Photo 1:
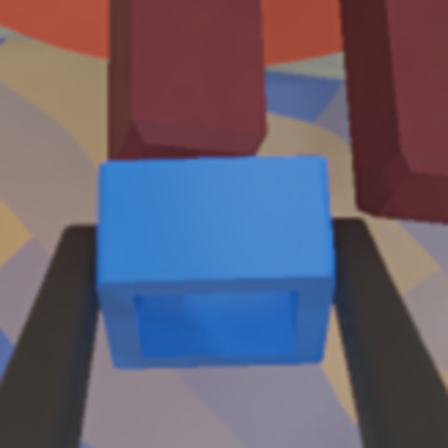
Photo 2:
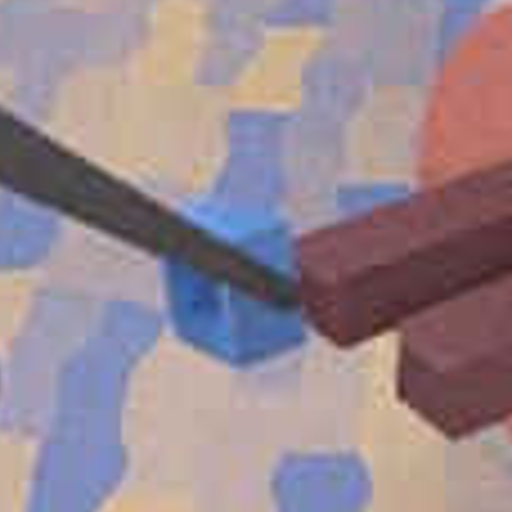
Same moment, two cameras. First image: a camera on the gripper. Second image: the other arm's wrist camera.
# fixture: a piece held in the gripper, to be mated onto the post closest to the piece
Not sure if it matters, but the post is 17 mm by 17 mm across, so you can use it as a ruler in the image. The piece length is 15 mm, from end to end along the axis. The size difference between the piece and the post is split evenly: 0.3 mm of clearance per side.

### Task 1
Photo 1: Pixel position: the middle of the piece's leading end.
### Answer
[213, 210]
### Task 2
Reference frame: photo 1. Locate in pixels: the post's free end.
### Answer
[184, 174]
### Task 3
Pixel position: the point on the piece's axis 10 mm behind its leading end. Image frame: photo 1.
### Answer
[216, 288]
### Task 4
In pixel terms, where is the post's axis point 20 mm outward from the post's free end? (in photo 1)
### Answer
[187, 319]
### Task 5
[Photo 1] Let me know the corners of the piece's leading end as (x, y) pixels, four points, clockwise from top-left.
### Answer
[97, 160], [327, 153], [315, 254], [114, 259]
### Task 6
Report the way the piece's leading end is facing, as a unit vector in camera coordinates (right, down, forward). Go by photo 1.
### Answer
[-0.02, -0.88, 0.47]
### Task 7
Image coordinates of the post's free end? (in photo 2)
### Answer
[308, 298]
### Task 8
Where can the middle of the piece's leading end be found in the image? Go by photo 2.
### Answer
[262, 267]
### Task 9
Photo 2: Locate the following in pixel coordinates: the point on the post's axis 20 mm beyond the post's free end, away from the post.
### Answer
[220, 331]
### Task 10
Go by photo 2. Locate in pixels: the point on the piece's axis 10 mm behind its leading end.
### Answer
[216, 284]
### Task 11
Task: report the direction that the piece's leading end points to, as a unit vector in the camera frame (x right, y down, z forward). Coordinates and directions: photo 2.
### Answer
[0.81, -0.32, 0.48]
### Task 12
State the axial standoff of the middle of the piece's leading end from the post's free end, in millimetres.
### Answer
11 mm
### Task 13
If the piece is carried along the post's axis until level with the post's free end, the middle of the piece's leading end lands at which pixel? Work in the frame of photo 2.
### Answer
[310, 250]
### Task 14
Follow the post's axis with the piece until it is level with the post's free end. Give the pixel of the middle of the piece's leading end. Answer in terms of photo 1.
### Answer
[211, 130]
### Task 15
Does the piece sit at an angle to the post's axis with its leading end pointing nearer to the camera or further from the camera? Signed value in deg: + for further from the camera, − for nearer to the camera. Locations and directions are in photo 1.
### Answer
0
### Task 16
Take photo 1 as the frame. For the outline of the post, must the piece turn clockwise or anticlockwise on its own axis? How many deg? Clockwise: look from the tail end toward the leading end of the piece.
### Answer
Clockwise, 15°
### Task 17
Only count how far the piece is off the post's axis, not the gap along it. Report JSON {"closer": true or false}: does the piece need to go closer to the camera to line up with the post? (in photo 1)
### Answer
{"closer": false}
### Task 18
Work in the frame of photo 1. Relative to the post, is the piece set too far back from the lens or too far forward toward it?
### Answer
Too far forward toward the lens, 11 mm.
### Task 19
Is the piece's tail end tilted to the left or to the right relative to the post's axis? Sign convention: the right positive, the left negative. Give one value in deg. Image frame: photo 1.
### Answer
0
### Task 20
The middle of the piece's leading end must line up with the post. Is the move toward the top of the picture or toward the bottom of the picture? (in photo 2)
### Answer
Down
